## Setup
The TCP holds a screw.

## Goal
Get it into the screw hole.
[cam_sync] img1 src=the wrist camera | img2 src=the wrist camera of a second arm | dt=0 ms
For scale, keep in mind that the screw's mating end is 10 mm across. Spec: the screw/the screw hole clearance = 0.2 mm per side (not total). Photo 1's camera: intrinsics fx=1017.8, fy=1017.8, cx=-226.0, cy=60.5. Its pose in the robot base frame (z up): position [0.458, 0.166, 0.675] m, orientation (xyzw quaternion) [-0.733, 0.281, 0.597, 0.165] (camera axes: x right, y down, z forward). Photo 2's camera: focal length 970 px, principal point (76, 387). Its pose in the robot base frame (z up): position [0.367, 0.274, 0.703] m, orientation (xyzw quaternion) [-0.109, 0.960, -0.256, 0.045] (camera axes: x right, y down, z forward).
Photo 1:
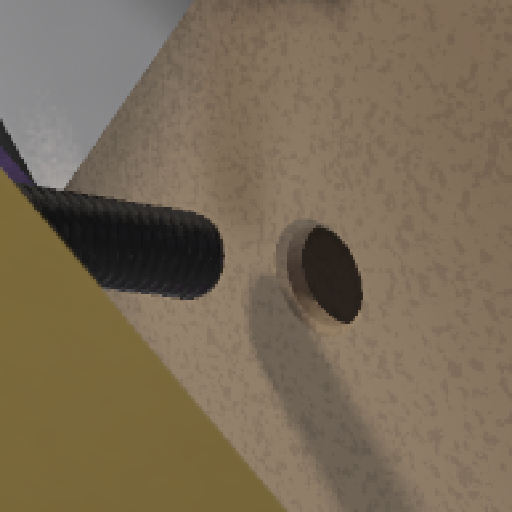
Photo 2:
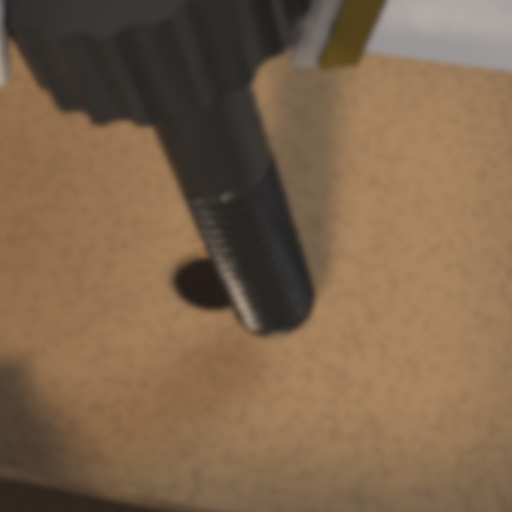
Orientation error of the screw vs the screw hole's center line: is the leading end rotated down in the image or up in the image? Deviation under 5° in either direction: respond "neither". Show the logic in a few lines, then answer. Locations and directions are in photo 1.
Leading end at (190, 255)
10 mm back along its center line: (123, 245)
If it were straight, that would be at (111, 268)
The difference has a component of 19.4 px up in the image
At about 9.51 px/mm, that's 19.4 / 9.51 = 2.0 mm
Its rear end leans asin(2.0 / 10) = 12° that way, so its leading end points down in the image
Answer: down
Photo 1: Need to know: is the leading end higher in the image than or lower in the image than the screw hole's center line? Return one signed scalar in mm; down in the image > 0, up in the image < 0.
-4.3
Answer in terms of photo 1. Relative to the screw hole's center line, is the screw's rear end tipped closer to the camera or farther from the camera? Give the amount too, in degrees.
closer, 16°
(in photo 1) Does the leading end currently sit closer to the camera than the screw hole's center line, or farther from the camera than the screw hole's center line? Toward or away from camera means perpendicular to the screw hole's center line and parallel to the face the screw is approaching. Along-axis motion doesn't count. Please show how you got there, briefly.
Photo 1: leading end at (190, 255), screw hole at (316, 277)
Photo 2: leading end at (275, 304), screw hole at (212, 274)
Let g be the gap along the axis, d the offset away from photo 1's camera, and s the offset downward in photo 1
s ≈ -4.3 mm
In photo 1 it looks 11.6 mm out along the axis: 0.78 g + 0.63 d + 0.01 s = 11.6
In photo 2 it looks 8.0 mm across the axis (right is positive): 0.92 d + 0.39 s = 8.0
Solving: g = 6.4 mm, d = 10.5 mm
Answer: farther
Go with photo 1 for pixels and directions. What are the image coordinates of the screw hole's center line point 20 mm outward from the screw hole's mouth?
(143, 306)
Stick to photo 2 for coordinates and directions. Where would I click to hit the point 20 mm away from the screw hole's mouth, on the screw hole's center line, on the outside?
(228, 169)
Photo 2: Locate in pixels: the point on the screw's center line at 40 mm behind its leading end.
(186, 66)
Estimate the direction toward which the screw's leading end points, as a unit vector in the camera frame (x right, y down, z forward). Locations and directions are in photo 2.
[0.36, 0.45, 0.82]
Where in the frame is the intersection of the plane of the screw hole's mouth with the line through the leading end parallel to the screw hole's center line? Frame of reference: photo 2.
(267, 333)
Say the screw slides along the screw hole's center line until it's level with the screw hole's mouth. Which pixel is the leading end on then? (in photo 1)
(240, 247)
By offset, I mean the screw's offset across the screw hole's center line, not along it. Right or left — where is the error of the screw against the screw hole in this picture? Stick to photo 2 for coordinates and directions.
Right
